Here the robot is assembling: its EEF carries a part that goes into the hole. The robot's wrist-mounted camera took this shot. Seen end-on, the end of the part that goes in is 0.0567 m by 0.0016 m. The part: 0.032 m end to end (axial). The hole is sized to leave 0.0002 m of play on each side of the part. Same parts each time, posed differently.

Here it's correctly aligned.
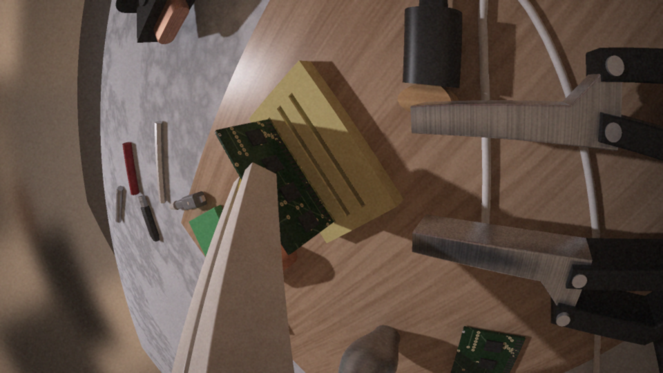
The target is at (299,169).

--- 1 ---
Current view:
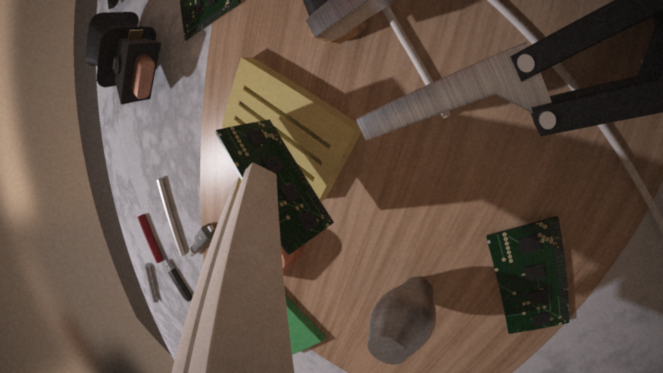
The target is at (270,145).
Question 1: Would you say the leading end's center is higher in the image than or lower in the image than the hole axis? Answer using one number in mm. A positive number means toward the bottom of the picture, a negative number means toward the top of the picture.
15.8

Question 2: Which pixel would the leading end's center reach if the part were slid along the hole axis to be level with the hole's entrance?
(304,167)

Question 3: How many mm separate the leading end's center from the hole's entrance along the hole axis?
3.9 mm

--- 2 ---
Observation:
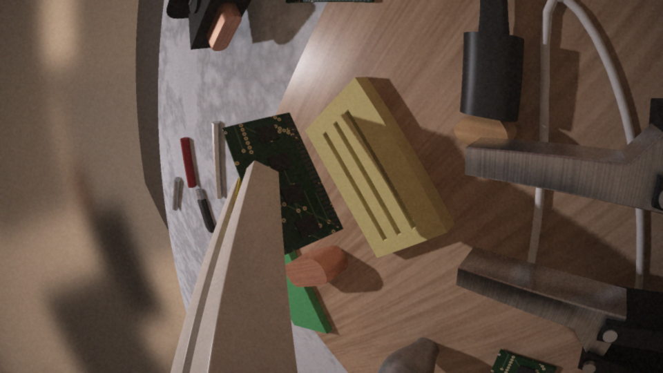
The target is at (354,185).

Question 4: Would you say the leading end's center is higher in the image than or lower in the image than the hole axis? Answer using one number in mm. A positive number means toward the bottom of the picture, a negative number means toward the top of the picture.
-14.0

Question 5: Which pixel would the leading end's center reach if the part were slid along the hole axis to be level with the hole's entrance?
(340,158)

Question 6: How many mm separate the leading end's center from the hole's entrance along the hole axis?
16.7 mm

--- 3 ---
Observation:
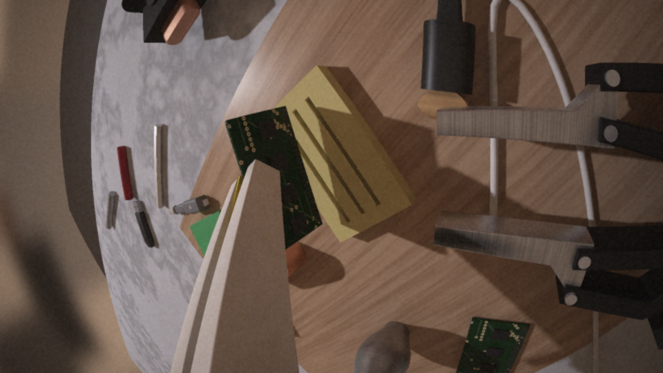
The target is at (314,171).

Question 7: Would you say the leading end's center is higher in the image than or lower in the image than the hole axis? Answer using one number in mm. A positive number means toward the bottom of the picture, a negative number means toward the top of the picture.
-4.0

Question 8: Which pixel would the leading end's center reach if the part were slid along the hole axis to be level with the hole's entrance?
(311,163)

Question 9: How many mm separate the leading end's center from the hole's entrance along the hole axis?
7.1 mm

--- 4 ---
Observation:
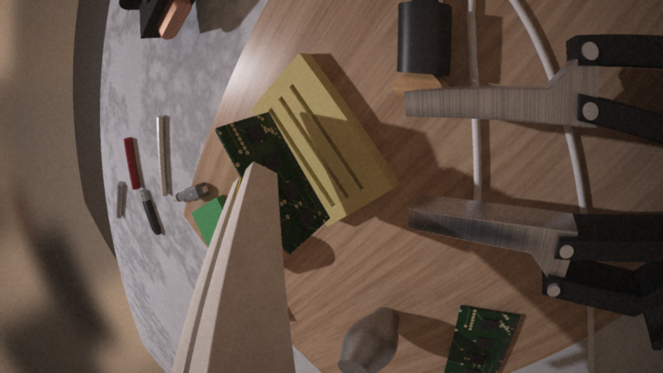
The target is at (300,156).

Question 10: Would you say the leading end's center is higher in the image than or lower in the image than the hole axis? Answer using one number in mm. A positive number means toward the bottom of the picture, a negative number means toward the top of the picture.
3.4

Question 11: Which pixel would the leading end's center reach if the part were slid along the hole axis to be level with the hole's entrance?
(307,161)

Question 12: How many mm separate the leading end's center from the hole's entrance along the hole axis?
7.2 mm

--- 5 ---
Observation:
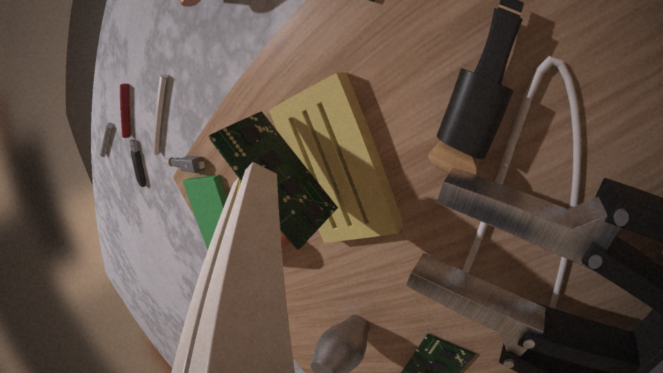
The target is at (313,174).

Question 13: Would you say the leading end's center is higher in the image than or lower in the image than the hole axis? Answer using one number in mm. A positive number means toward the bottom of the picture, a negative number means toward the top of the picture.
-9.3

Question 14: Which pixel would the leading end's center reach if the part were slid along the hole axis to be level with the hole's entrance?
(305,156)

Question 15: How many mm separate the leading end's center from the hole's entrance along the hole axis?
5.6 mm
